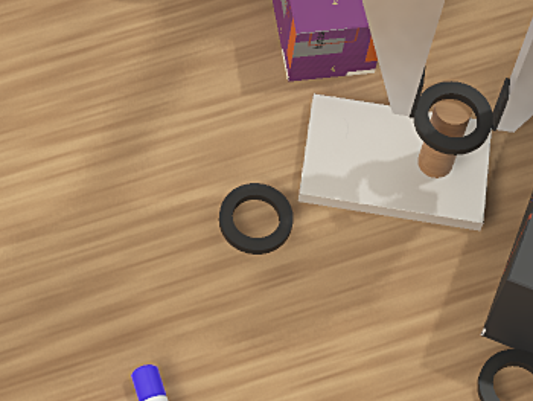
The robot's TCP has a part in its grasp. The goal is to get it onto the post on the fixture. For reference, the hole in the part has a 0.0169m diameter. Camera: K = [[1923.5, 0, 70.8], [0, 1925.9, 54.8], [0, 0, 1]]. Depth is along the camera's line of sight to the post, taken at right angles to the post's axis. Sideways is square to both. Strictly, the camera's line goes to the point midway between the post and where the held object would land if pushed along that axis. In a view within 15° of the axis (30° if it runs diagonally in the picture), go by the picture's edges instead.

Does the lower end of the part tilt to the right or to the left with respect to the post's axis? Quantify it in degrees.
0°

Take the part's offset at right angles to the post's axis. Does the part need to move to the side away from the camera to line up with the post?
Yes

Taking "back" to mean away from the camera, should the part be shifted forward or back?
back

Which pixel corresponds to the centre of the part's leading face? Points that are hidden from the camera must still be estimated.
(451, 121)

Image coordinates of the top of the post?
(453, 108)

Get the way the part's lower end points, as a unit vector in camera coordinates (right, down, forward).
[0.01, 0.50, 0.87]

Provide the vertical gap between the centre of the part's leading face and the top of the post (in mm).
0.2

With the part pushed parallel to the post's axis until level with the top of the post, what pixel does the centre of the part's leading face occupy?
(451, 121)

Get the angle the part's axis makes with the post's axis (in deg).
0
